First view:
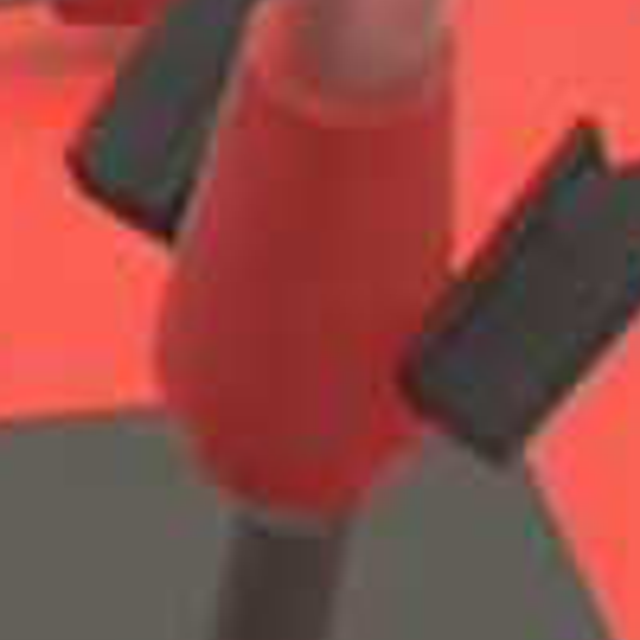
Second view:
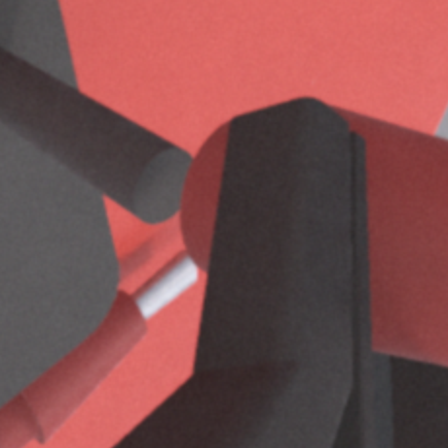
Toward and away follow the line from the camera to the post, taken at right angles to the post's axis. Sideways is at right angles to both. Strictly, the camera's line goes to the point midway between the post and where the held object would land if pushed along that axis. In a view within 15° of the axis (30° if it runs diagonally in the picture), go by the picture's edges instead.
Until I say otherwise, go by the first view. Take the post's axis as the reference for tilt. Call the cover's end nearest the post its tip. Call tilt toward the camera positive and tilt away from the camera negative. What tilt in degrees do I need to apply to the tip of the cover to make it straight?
+11°
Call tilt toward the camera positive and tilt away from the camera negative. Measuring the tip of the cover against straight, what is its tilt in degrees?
-11°
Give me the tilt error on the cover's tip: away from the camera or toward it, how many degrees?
Away from the camera, 11°
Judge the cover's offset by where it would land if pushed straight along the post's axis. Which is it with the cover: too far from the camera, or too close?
Too close to the camera, 2.8 mm.
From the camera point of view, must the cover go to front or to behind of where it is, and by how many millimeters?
To behind, 2.8 mm
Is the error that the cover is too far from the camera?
No
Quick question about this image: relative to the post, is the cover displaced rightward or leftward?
It's displaced leftward.
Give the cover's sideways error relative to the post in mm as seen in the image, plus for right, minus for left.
-2.1 mm
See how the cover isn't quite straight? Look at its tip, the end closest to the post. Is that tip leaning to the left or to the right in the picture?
Right
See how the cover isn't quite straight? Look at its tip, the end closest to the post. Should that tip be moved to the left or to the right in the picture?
Left
